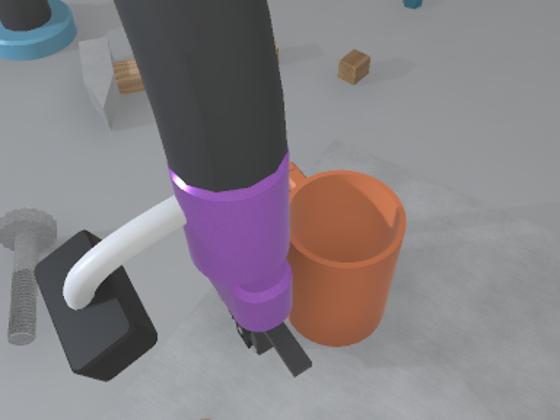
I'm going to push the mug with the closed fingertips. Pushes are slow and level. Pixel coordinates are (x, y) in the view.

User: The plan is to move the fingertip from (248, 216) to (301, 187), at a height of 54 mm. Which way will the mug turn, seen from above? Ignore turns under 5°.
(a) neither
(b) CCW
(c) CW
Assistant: c
